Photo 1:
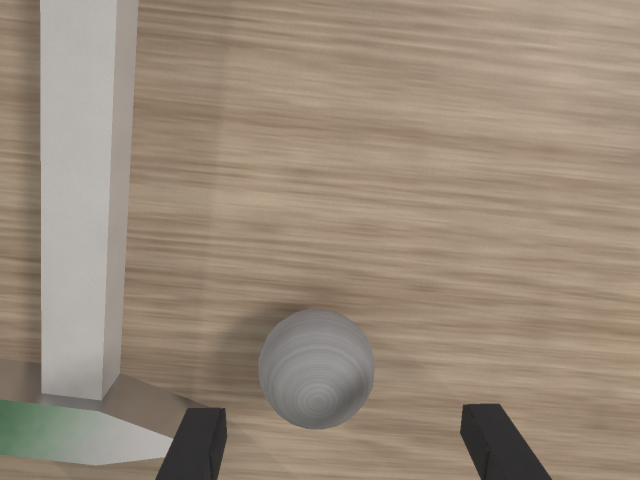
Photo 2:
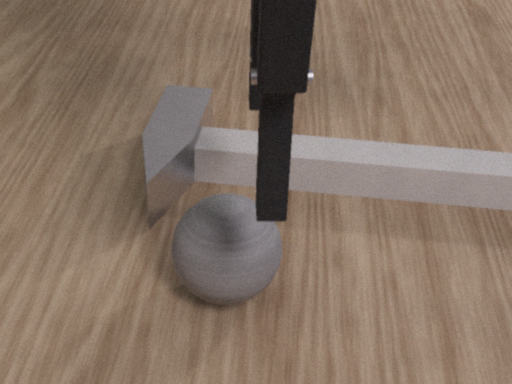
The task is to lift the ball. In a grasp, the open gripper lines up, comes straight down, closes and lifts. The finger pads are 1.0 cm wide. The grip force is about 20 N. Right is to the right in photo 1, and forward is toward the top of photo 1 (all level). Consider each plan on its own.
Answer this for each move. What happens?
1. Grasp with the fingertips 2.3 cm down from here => The fingers miss it, and close on air.
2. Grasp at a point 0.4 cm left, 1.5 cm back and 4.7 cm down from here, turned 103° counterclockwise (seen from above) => It's held firmly, and lifts cleanly.
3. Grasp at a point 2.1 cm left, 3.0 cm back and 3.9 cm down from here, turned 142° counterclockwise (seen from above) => It slips out as the fingers close.
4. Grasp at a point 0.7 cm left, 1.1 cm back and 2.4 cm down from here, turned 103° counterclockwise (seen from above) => The fingers miss it, and close on air.
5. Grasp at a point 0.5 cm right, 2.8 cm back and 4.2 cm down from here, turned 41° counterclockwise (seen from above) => It slips out as the fingers close.
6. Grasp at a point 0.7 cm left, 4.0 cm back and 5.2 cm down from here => It slips out as the fingers close.
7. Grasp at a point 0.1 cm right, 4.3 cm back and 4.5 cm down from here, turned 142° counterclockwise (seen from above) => A finger hits the ball on the way in.
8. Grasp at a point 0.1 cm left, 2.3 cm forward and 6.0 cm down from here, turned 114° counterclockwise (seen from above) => A finger hits the ball on the way in.
